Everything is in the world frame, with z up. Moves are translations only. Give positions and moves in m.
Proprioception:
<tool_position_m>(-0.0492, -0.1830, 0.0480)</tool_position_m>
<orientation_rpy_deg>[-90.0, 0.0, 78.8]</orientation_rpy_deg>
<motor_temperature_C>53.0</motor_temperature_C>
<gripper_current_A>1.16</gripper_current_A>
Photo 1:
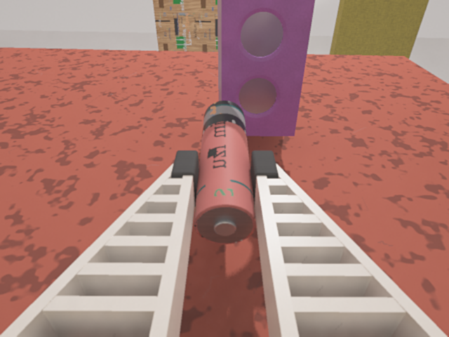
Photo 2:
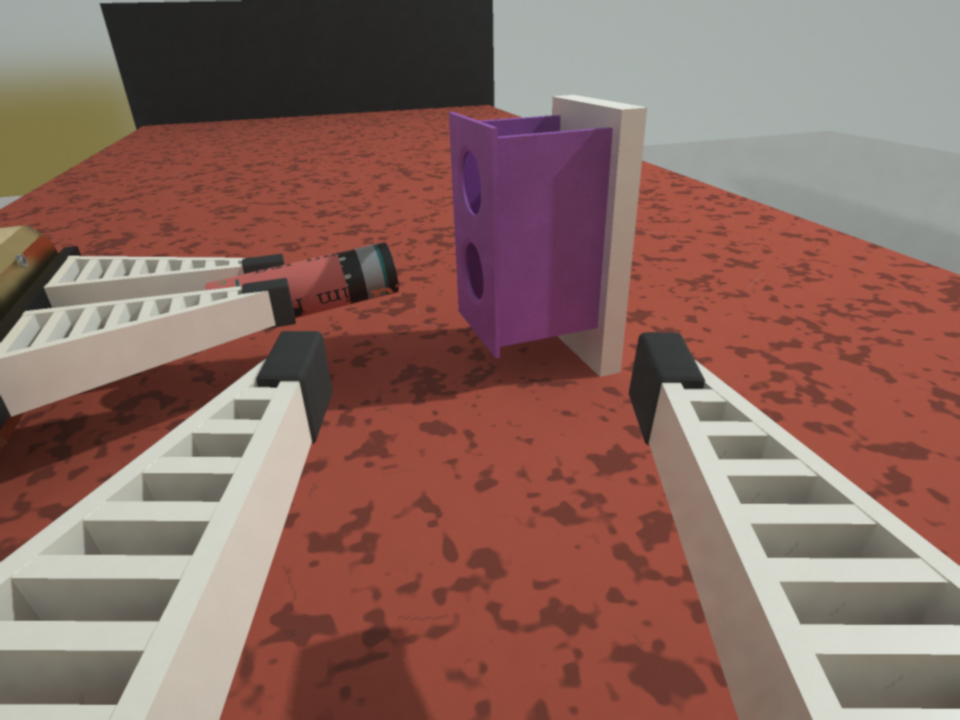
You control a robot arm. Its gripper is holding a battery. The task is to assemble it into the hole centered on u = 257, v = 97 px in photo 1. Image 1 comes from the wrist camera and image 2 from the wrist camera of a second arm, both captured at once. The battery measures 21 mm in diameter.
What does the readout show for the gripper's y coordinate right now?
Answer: -0.1830 m
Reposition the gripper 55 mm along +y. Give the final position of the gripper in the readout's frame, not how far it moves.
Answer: (-0.0492, -0.1280, 0.0480)
